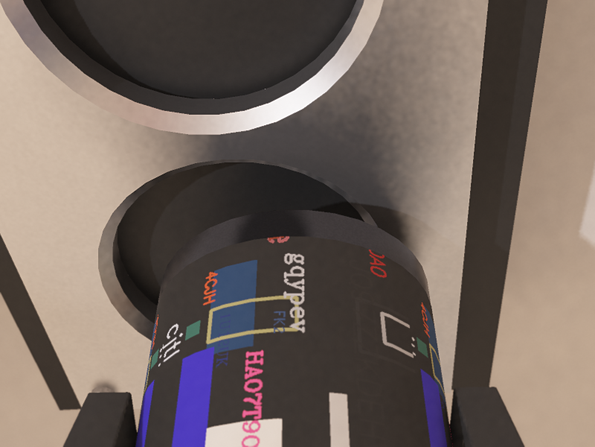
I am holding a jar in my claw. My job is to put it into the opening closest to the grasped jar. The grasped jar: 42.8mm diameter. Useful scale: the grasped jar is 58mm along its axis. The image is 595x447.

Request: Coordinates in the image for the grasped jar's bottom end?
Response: (294, 290)
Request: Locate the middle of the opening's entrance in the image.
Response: (244, 276)
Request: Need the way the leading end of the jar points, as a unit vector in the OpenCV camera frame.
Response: [0.00, -0.74, 0.67]
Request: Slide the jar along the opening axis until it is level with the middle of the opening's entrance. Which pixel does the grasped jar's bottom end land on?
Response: (294, 274)
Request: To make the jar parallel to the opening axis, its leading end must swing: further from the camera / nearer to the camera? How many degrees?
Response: further, 7°
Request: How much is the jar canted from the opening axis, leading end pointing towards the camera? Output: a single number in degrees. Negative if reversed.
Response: +7
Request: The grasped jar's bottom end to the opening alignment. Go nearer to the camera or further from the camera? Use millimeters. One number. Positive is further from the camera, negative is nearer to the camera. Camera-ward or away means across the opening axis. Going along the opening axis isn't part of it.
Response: +1
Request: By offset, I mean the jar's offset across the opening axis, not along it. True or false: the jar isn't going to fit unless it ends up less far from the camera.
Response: False
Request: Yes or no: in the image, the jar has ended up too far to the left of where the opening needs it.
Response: No
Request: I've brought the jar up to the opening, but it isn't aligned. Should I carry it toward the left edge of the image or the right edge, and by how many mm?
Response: The left edge, 8 mm
